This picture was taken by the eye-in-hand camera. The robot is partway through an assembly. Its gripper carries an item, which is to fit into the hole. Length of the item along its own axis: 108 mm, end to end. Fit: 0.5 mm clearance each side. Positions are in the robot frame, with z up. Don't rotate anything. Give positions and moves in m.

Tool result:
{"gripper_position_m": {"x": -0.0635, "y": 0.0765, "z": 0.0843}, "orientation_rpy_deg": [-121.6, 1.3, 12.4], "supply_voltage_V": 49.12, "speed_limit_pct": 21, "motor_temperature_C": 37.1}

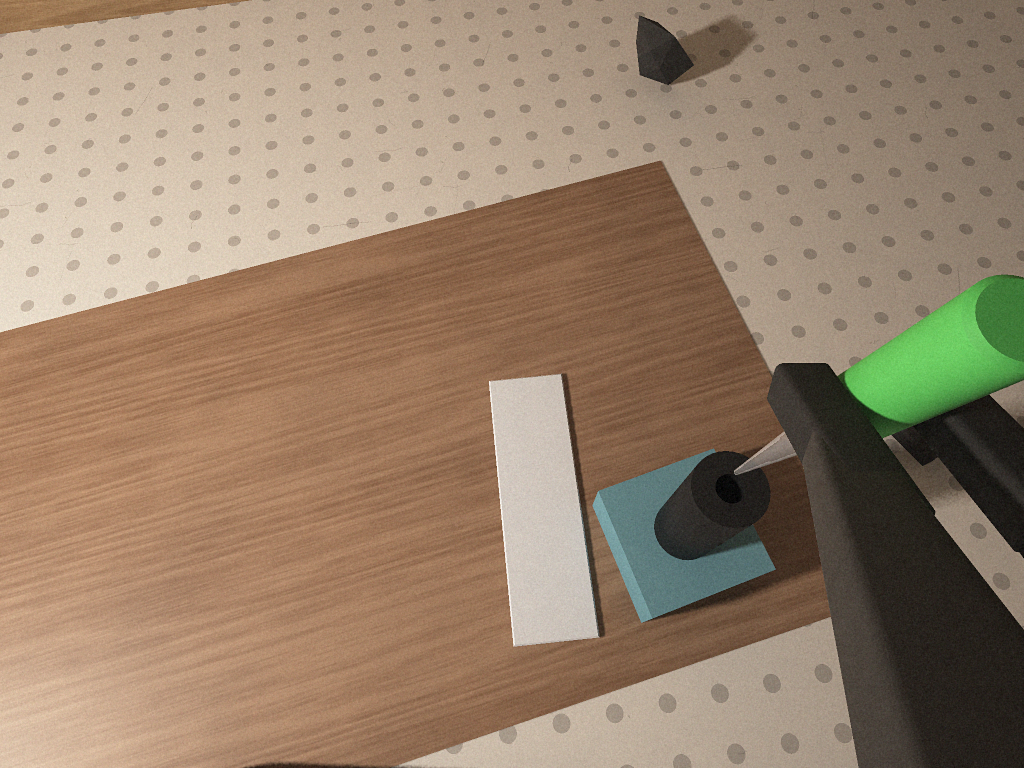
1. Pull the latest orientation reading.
[-121.6, 1.3, 12.4]
